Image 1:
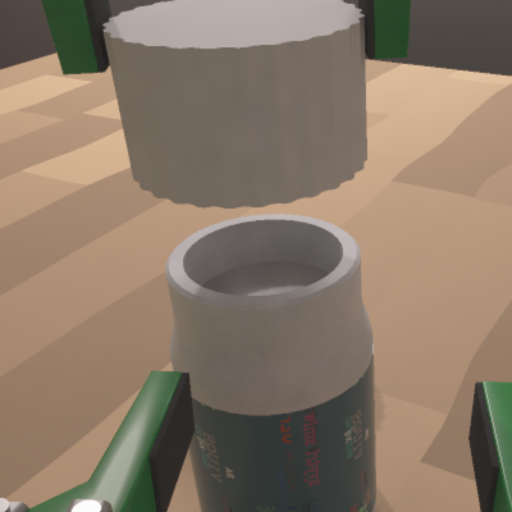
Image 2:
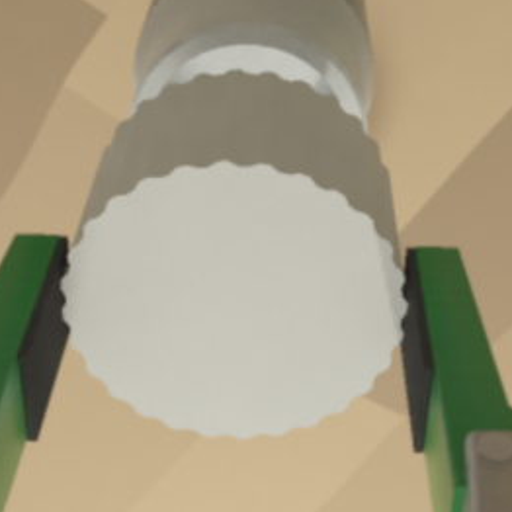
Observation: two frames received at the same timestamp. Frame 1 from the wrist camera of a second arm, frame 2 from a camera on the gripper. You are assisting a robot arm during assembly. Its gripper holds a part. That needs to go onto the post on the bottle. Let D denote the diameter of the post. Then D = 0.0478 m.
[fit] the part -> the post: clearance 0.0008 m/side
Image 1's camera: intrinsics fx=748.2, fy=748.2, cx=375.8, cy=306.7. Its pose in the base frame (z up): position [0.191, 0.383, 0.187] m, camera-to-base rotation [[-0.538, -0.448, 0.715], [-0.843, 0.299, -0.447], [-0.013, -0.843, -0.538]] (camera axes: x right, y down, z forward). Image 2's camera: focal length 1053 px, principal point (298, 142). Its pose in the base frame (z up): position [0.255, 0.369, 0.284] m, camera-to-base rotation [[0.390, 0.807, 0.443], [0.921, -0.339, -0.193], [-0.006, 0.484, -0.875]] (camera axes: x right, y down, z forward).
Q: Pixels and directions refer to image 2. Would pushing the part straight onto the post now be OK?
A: No. Shift the part 0.6 mm closer to the camera. Then push it straight on.
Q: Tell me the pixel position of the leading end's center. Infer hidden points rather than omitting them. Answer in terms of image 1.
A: (251, 159)
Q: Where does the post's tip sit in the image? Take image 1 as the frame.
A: (263, 254)
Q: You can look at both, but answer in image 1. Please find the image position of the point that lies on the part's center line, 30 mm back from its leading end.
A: (236, 22)
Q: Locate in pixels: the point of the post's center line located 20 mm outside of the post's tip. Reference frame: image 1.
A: (255, 178)
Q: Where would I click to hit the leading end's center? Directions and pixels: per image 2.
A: (244, 203)
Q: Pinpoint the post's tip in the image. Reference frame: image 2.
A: (248, 135)
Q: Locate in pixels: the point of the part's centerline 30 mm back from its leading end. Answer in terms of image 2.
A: (234, 306)
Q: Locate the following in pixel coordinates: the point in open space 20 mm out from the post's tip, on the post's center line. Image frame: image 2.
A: (242, 187)
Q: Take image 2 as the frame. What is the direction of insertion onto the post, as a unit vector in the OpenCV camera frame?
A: [0.01, -0.48, 0.88]
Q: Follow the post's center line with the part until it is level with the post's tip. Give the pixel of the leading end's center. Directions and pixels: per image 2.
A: (250, 138)
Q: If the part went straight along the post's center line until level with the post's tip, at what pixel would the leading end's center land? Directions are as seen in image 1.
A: (261, 253)
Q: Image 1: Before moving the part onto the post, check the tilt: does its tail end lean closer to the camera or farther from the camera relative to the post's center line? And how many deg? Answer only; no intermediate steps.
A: 0°
